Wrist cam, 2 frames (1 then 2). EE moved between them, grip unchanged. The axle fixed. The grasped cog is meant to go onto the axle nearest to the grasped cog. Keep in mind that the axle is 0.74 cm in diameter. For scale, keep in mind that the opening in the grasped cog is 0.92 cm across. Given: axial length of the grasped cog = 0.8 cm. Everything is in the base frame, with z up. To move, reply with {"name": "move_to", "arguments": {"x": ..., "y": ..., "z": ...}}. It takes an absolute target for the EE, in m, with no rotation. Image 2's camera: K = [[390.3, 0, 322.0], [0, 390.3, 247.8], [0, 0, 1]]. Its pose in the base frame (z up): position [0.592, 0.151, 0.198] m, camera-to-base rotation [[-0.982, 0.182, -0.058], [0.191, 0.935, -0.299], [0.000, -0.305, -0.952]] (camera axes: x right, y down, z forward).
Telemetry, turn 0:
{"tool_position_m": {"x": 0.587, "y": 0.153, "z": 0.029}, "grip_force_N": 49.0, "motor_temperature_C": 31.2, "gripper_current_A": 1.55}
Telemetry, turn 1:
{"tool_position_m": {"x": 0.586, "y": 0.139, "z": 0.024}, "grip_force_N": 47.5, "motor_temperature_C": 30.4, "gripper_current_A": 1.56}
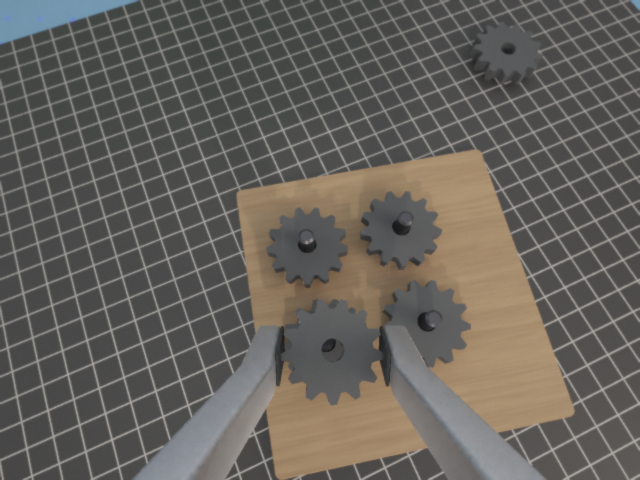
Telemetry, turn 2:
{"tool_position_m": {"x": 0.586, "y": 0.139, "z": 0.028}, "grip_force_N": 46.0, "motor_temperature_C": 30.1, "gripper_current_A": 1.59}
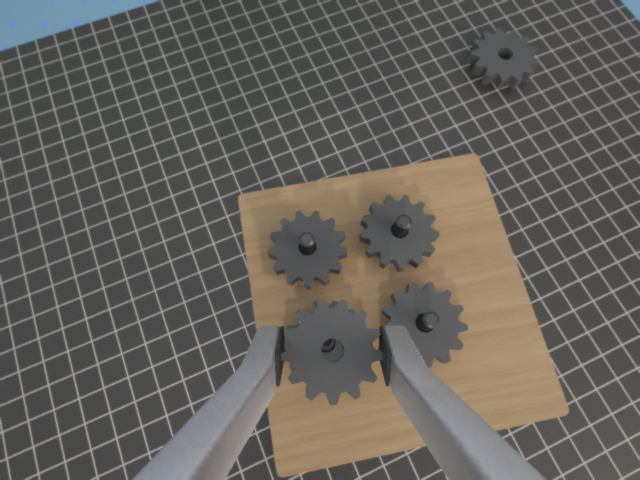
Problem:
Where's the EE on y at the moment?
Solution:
0.139
